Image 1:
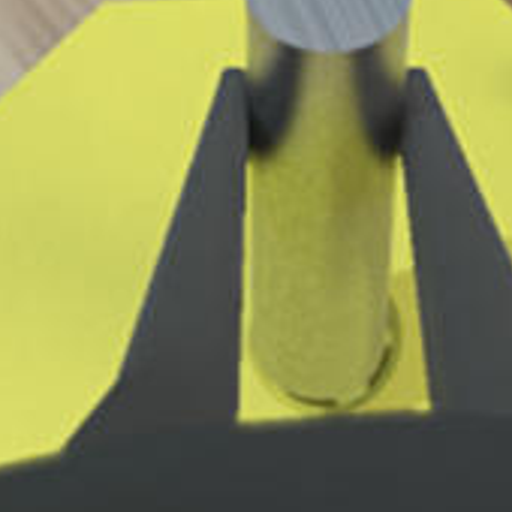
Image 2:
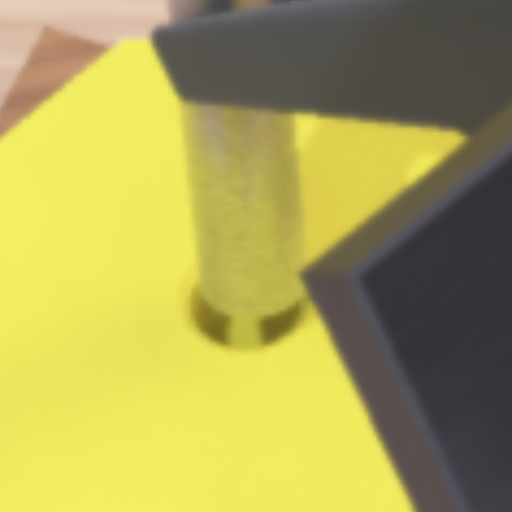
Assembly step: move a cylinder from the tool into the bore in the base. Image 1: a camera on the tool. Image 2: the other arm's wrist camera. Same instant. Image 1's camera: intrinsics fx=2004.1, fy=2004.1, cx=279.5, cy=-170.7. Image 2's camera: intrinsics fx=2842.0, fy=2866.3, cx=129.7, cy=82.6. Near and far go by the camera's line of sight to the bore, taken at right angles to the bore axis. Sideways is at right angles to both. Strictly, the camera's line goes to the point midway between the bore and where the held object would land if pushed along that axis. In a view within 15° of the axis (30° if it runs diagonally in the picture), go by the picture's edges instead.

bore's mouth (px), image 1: [325, 337]
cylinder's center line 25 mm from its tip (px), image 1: [322, 193]
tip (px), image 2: [253, 279]
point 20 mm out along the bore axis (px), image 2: [241, 197]
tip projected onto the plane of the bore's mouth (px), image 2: [254, 304]

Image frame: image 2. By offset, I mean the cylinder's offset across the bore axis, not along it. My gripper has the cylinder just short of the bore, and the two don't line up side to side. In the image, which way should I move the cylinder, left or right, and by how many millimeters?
Left, 1 mm

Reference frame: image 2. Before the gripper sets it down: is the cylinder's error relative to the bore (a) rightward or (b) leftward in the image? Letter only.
a

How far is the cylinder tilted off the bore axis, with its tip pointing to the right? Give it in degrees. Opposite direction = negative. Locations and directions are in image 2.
3

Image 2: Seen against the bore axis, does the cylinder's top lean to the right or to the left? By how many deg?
left, 3°
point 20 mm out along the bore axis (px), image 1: [294, 274]
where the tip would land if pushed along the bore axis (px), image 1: [325, 352]

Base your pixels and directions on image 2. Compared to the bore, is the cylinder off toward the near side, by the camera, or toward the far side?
Toward the near side, 1 mm.

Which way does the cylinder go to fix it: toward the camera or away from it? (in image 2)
Away from the camera, 1 mm.

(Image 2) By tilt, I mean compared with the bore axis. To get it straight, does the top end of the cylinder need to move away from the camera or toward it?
Toward

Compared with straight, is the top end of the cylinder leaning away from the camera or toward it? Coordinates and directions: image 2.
Away
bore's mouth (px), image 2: [244, 296]
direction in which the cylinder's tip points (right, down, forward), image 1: [0.00, 0.67, 0.74]
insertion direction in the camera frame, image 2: [0.05, 0.59, 0.80]
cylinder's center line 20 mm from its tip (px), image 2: [240, 142]
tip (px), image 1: [318, 337]
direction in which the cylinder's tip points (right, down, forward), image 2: [0.10, 0.78, 0.62]

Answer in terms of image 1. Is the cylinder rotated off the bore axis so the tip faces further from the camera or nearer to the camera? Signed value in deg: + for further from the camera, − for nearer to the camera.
-8

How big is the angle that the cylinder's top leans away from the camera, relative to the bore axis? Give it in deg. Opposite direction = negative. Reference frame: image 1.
8
